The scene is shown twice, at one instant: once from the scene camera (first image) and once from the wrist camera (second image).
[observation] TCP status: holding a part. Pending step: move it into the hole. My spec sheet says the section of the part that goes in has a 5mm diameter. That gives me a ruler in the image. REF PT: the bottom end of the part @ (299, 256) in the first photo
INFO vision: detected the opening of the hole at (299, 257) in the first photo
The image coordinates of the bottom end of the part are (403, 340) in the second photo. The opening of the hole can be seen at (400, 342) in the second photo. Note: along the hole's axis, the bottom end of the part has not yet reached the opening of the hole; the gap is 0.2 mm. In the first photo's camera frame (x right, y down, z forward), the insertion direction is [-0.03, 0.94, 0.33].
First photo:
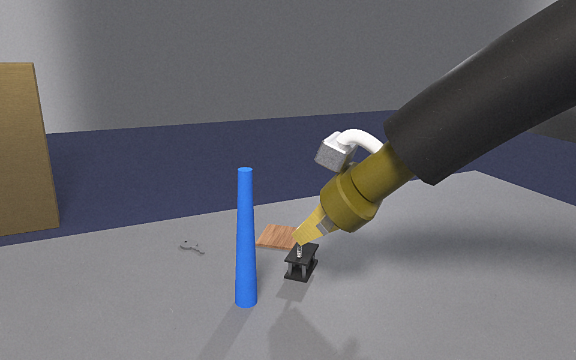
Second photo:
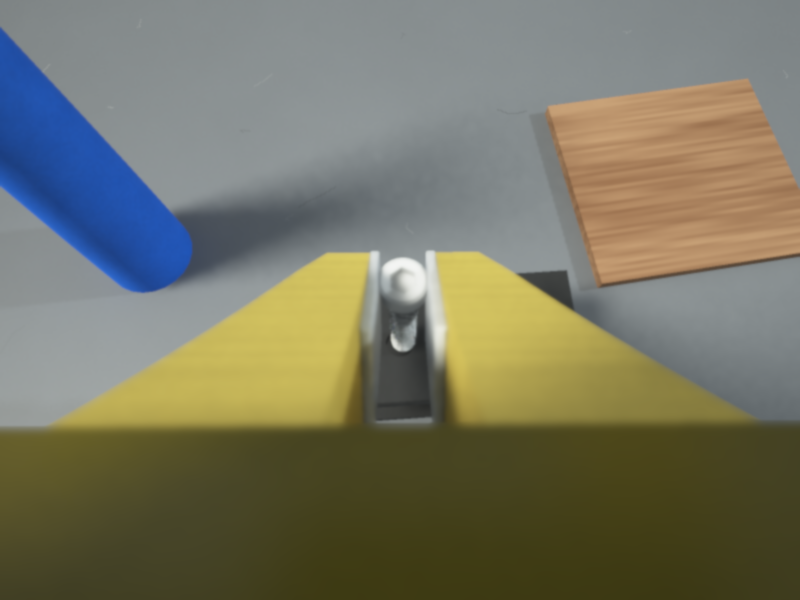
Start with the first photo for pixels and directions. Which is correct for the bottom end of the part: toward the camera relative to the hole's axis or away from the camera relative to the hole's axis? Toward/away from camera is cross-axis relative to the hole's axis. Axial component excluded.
away
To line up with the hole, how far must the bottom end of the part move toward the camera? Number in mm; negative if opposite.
+0.8
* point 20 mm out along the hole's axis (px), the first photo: (300, 240)
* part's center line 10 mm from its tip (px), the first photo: (299, 248)
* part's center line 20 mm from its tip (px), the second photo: (403, 310)
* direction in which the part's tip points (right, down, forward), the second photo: [0.00, 0.34, 0.94]
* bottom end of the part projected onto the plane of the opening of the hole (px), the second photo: (403, 340)
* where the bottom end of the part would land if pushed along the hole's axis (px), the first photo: (299, 256)
